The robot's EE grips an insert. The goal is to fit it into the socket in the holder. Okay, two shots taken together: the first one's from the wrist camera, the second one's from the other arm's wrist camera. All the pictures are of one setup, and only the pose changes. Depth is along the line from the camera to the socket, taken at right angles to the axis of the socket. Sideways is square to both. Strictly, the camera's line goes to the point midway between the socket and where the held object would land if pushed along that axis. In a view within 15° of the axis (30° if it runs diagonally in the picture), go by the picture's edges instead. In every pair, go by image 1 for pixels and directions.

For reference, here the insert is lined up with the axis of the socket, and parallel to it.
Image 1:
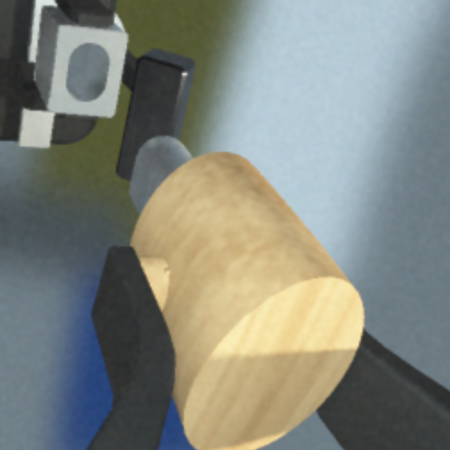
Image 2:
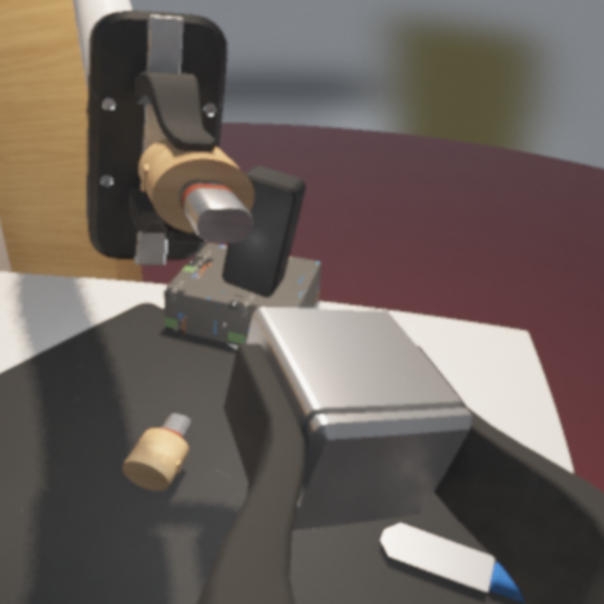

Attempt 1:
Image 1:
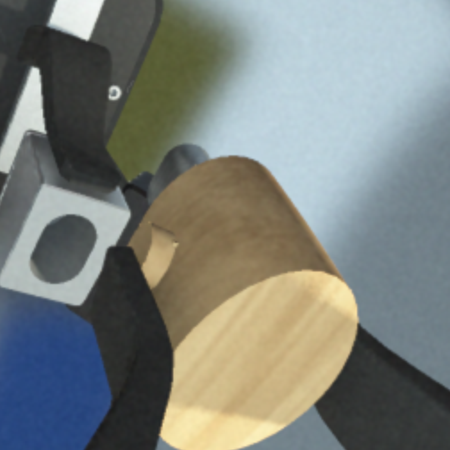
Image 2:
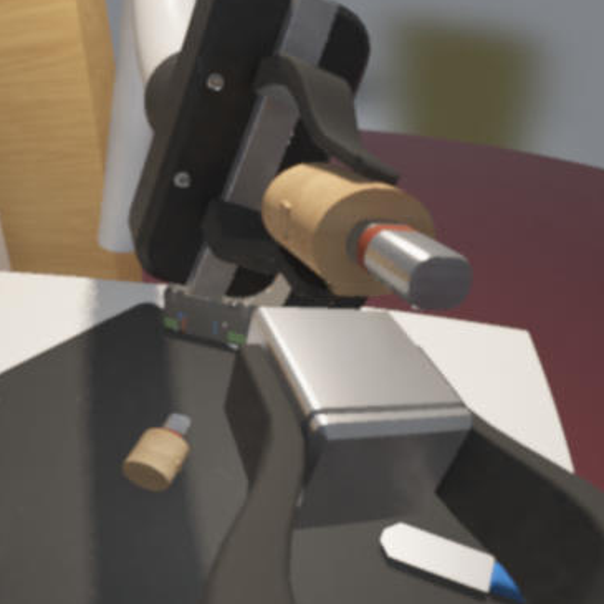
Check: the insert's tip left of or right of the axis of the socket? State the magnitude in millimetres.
27.5 mm right
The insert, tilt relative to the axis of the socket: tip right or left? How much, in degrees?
5 degrees right
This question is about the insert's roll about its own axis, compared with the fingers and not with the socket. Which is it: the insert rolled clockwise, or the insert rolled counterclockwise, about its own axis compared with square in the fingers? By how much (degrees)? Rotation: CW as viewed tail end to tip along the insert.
16 degrees clockwise
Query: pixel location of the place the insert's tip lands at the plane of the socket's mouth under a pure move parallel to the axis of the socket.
(177, 177)

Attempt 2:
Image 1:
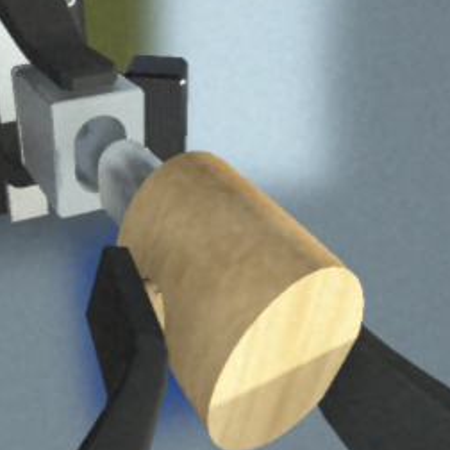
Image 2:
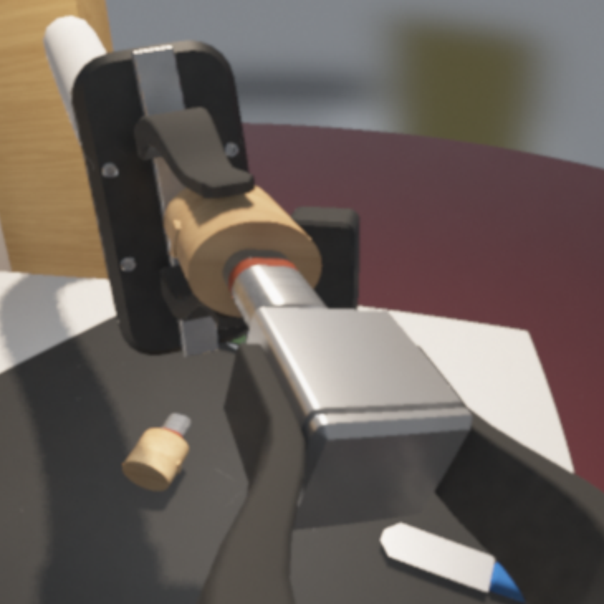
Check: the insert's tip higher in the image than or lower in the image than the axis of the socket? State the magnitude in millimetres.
0.1 mm higher
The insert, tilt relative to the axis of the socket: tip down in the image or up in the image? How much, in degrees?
0 degrees
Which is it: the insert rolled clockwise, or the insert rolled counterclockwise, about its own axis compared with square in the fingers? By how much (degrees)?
12 degrees counterclockwise
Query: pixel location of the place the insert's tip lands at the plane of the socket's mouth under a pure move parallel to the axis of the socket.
(100, 154)

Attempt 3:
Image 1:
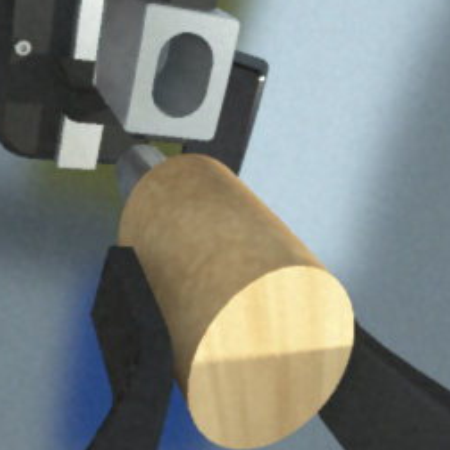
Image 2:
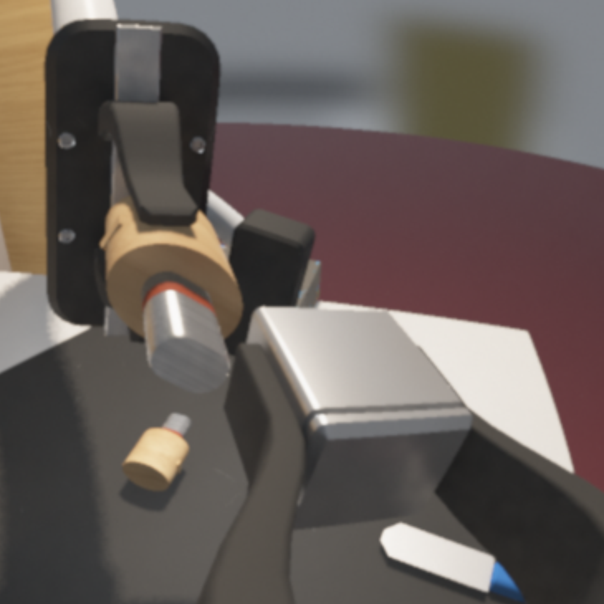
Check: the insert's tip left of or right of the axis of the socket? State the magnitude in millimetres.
19.2 mm left
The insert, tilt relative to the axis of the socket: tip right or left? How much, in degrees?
4 degrees left
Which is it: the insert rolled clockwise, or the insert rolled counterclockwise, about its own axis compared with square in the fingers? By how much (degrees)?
29 degrees counterclockwise
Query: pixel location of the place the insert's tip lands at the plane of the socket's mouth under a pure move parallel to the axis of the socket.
(133, 163)
